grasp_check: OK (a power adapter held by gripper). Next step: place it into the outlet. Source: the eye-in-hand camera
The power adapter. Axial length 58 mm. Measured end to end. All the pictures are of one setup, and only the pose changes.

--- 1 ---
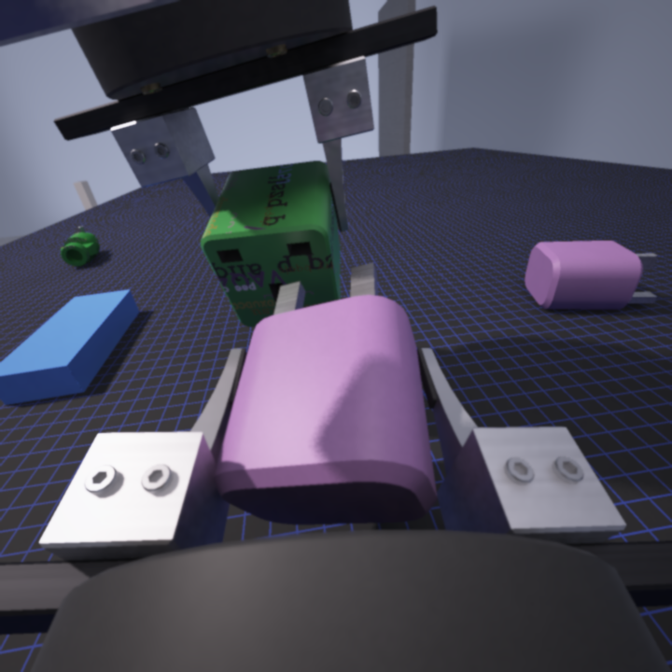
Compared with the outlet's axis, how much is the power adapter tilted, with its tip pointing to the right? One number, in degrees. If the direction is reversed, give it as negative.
3
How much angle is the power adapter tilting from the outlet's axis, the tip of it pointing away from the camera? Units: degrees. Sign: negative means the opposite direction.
2
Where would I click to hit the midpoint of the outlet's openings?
[272, 276]
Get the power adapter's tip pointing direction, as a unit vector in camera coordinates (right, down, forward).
[0.05, -0.76, 0.65]

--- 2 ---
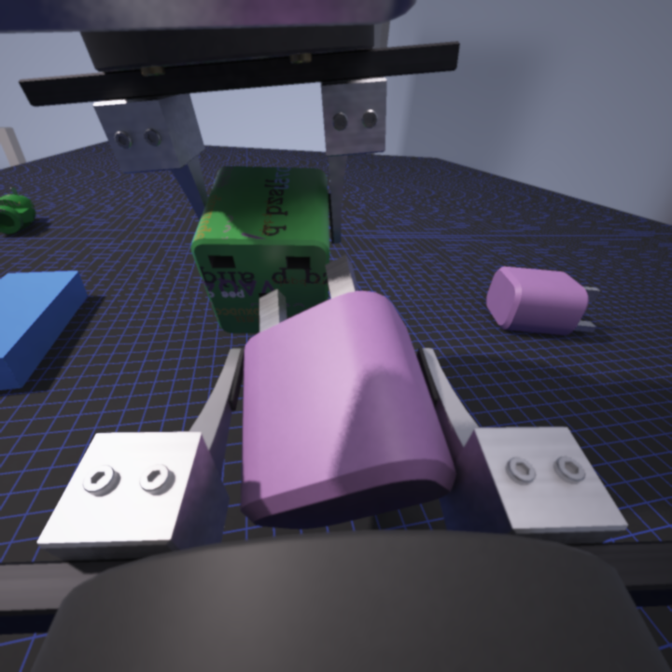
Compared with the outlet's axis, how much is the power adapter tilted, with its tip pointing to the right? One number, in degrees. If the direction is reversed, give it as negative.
-6
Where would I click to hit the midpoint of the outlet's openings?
[264, 286]
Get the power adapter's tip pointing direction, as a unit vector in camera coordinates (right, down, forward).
[-0.14, -0.79, 0.60]

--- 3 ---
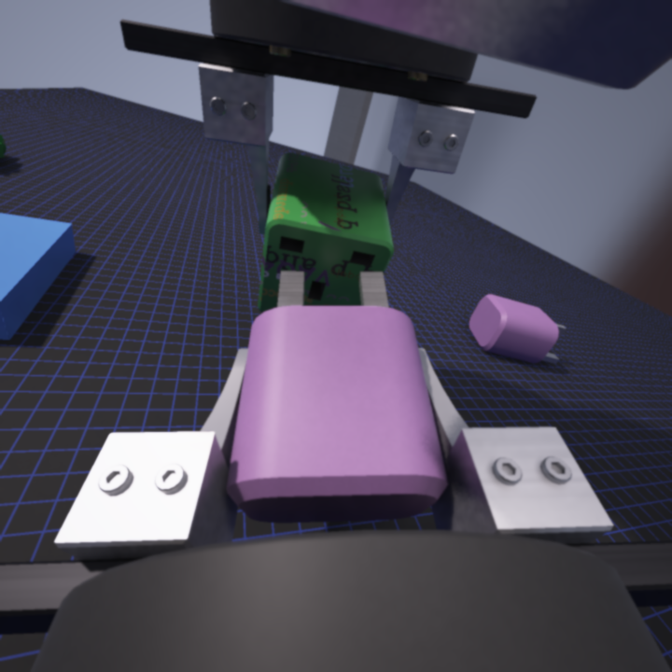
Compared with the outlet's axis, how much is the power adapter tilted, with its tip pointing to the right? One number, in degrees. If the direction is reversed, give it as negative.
-1
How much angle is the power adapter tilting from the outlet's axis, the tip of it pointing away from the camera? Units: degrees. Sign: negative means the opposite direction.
0
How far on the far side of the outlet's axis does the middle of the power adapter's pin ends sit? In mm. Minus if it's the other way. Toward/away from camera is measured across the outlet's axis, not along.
0
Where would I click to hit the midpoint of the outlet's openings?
[321, 274]
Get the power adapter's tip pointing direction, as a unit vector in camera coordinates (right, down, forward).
[-0.03, -0.80, 0.60]

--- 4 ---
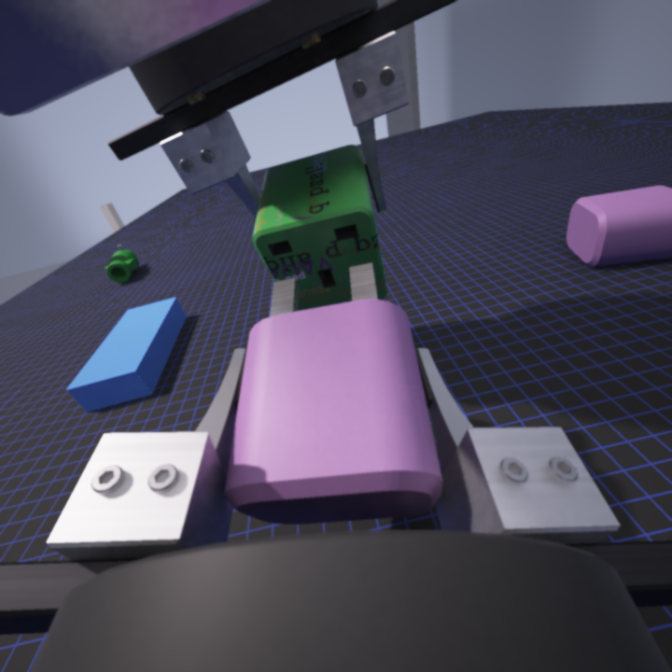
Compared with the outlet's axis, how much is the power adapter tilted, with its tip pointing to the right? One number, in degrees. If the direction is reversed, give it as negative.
0
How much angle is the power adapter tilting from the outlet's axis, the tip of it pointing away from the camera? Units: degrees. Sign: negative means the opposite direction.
0
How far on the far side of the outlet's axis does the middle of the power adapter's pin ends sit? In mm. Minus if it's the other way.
-1
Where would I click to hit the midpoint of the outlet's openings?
[321, 262]
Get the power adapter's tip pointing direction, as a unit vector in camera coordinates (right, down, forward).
[-0.03, -0.80, 0.60]

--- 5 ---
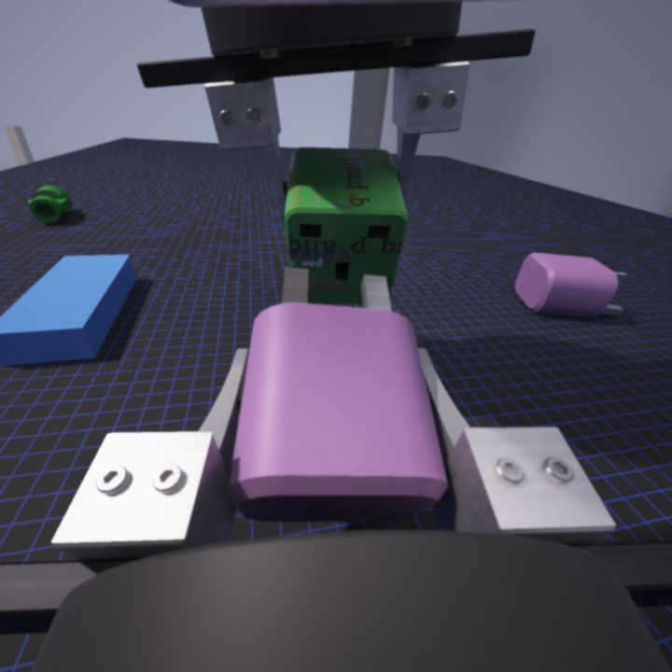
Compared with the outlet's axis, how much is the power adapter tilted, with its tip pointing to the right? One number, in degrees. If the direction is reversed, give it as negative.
0
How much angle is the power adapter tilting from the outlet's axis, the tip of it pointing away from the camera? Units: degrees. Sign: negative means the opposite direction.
0
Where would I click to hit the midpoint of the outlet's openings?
[343, 255]
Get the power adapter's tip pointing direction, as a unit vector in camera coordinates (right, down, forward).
[-0.03, -0.80, 0.60]

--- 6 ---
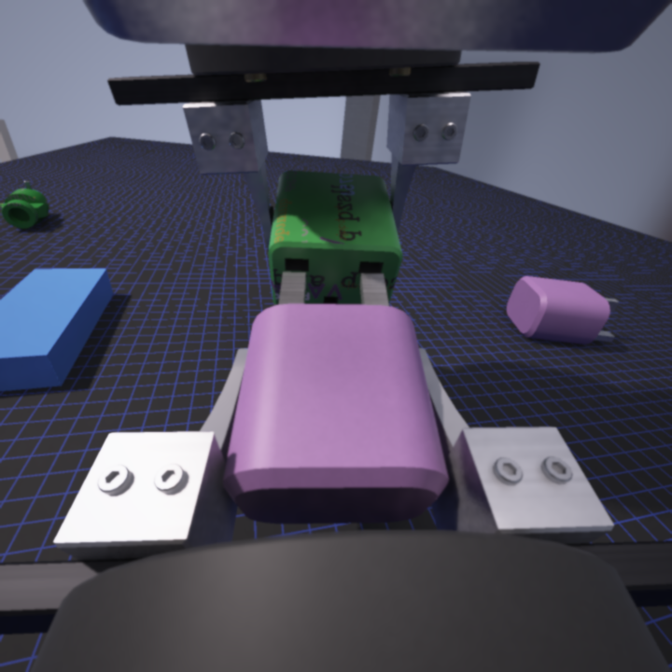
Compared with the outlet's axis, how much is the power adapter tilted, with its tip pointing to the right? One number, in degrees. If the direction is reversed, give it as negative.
1
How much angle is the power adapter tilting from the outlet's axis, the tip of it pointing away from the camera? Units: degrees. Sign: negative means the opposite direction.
2
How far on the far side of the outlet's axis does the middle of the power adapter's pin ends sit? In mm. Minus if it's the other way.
0
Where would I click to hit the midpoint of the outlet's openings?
[331, 289]
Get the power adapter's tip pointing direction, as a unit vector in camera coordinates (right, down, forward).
[-0.02, -0.76, 0.65]

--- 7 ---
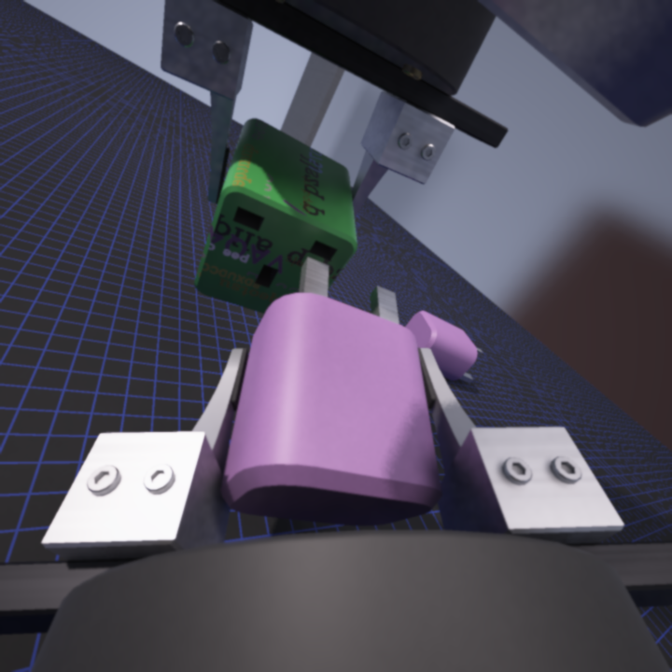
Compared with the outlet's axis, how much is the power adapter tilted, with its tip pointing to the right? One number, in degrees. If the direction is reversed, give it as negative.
3
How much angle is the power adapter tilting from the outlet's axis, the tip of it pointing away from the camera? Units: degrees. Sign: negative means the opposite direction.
1
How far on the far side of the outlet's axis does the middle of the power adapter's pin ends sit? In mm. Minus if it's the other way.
8
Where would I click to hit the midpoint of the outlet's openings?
[275, 259]
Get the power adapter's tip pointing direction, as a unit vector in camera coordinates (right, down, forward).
[0.01, -0.78, 0.62]

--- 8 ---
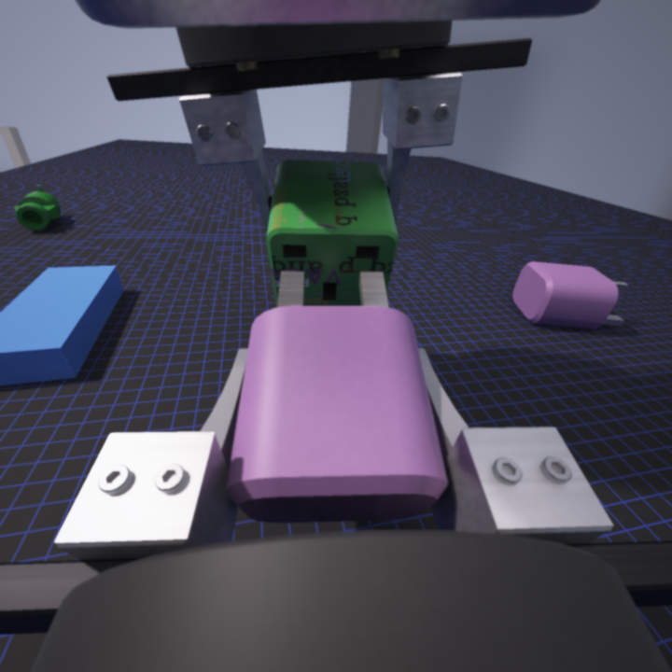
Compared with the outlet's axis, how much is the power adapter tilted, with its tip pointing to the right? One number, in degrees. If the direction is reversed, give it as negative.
0
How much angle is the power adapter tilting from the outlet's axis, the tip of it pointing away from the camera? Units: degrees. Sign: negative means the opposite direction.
0
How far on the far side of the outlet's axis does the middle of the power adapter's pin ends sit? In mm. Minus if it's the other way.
0
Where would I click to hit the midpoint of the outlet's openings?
[330, 275]
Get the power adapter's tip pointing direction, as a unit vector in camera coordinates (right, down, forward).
[-0.03, -0.80, 0.60]
